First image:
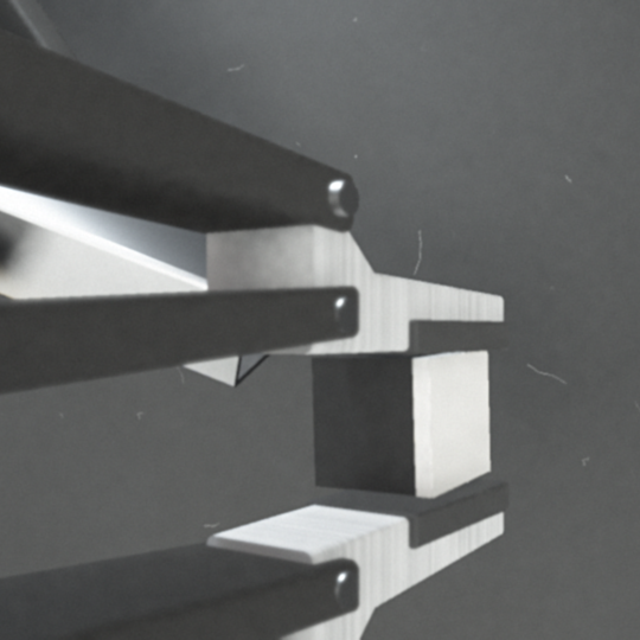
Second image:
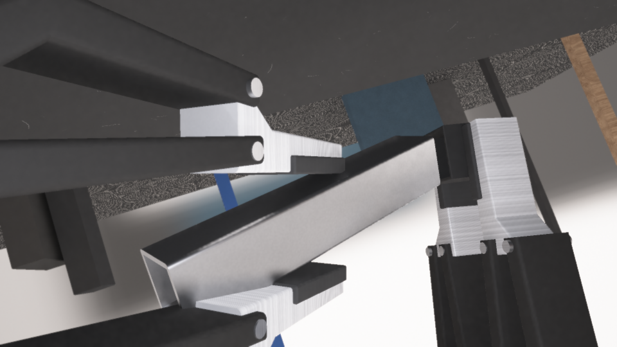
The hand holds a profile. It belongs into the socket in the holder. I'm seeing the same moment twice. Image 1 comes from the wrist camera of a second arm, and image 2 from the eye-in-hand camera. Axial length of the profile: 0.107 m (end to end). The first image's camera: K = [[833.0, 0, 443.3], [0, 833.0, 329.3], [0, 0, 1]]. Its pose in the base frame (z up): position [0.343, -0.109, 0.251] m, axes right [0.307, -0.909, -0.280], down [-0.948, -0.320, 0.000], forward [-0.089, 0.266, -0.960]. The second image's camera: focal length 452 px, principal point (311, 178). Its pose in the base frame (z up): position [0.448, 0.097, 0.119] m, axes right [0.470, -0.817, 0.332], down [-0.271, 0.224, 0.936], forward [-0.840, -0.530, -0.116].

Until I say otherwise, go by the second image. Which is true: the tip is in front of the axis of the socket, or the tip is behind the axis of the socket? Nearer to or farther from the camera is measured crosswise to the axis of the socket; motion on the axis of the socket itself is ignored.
In front
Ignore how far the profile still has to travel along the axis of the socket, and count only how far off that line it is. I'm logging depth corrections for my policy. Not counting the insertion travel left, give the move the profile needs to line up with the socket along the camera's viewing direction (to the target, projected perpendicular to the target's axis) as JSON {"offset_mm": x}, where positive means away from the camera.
{"offset_mm": 17.2}
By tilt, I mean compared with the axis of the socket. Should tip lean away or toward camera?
toward
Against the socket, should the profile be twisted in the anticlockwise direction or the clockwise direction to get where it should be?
anticlockwise
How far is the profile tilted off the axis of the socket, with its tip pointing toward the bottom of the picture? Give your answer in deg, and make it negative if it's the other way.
-14
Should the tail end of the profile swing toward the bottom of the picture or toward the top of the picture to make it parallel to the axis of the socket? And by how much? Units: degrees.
14° up
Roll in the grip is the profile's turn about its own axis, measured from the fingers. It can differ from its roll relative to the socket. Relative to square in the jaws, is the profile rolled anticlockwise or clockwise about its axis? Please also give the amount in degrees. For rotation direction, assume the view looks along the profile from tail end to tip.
5° clockwise
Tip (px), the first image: (265, 324)
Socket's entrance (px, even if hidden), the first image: (348, 413)
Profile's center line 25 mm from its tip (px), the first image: (152, 281)
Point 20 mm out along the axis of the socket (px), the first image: (265, 408)
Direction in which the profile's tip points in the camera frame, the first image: [0.93, 0.35, -0.13]
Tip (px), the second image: (416, 160)
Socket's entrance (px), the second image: (434, 156)
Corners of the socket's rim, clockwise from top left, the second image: (421, 139), (441, 128), (450, 176), (428, 182)
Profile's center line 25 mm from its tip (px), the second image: (373, 181)
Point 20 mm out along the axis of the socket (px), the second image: (392, 161)
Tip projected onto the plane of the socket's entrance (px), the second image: (455, 155)
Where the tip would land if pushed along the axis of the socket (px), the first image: (337, 324)
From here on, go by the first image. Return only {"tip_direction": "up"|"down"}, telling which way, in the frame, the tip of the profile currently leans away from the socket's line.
{"tip_direction": "down"}
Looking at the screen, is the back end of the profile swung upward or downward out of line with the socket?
upward
